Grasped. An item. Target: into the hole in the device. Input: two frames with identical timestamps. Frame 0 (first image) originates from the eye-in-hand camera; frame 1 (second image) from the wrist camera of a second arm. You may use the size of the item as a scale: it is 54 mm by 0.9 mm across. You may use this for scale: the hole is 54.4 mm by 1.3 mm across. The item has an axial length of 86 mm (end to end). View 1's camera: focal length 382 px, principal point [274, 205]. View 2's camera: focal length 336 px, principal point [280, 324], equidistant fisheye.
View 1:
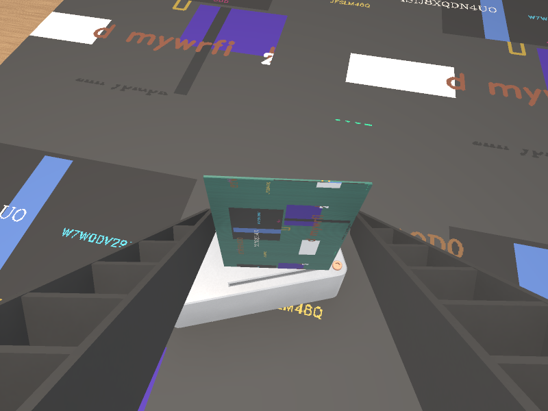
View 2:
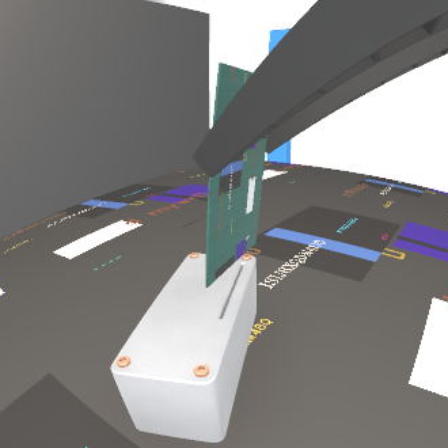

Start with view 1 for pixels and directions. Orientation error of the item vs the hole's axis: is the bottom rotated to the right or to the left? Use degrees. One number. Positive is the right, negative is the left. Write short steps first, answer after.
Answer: Bottom at [276, 267]
50 mm back along its center line: [282, 227]
If it were straight, that would be at [277, 216]
The difference has a component of 4.4 px to the right
At about 2.47 px/mm, that's 4.4 / 2.47 = 1.8 mm
Its back end leans asin(1.8 / 50) = 2° that way, so its bottom points to the left
=> -2
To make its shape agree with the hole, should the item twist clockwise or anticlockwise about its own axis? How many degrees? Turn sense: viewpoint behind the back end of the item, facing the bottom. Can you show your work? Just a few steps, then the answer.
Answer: Across its bottom, its midline runs from [226, 265] to [325, 269]
Matched to the hole, that would run from [227, 276] to [324, 259]
So it's rolled about 13° clockwise
=> 13° anticlockwise
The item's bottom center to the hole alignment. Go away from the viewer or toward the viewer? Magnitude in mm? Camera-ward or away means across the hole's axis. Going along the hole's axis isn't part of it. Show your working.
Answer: View 1: bottom at [276, 267], hole at [278, 275]
View 2: bottom at [233, 262], hole at [233, 286]
Let g be the gap along the axis, d the offset away from view 1's camera, and s the offset to the right in view 1
s ≈ -1.2 mm
In view 1 it looks 3.9 mm out along the axis: 0.39 g + 0.92 d + 0.01 s = 3.9
In view 2 it looks 11.3 mm out along the axis: 0.87 g + 0.22 d + 0.44 s = 11.3
Solving: g = 14.0 mm, d = -1.7 mm
=> 1.7 mm away
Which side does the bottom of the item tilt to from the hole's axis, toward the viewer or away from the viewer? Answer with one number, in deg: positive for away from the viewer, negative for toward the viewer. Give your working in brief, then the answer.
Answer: Bottom at [276, 267]
50 mm back along its center line: [282, 227]
If it were straight, that would be at [277, 216]
The difference has a component of 9.9 px toward the viewer
At about 2.12 px/mm, that's 9.9 / 2.12 = 4.7 mm
Its back end leans asin(4.7 / 50) = 5° that way, so its bottom points away from the viewer
=> 5
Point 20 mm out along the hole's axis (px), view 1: [279, 259]
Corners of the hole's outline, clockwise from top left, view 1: [231, 282], [324, 265], [324, 267], [231, 285]
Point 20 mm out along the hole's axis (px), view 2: [231, 249]
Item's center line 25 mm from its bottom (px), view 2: [237, 212]
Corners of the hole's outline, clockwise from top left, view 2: [241, 263], [243, 263], [222, 316], [219, 316]
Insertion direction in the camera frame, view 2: [-0.02, 0.81, 0.59]
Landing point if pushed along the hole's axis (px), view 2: [235, 288]
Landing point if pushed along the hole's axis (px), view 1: [276, 278]
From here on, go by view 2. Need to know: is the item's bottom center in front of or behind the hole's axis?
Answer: In front
